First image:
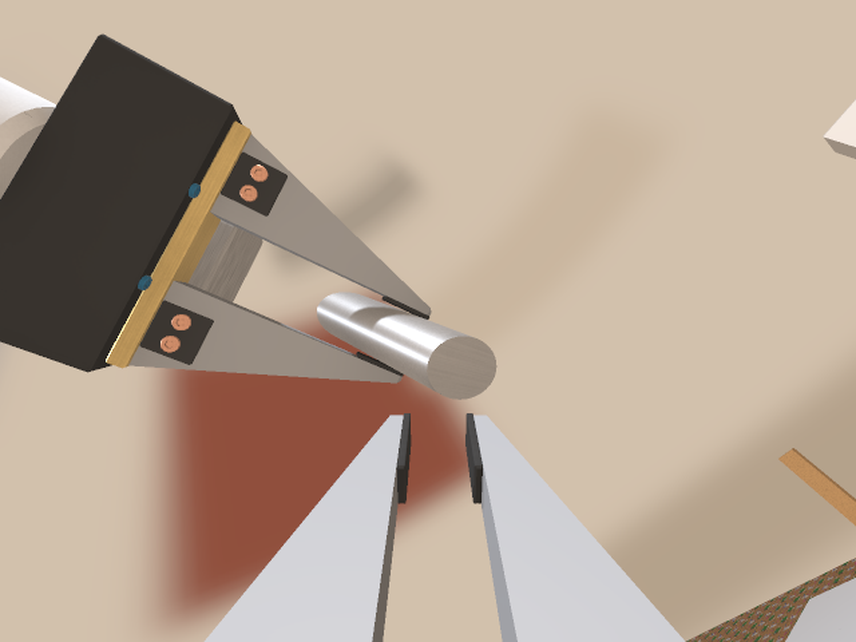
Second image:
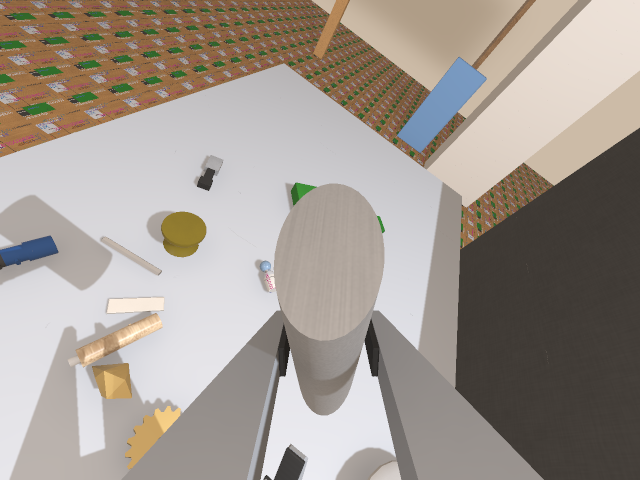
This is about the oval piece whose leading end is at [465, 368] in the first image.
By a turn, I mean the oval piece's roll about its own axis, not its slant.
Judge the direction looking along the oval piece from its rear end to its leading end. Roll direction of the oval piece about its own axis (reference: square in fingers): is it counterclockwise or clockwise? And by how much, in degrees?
clockwise, 5.4°
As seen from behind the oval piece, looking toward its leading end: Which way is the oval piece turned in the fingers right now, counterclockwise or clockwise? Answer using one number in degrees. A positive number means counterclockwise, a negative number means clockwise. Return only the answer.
-5.4
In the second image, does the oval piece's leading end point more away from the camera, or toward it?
away
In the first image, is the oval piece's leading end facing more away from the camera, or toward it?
toward
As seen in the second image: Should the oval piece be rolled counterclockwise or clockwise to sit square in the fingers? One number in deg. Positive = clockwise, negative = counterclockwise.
-5.4
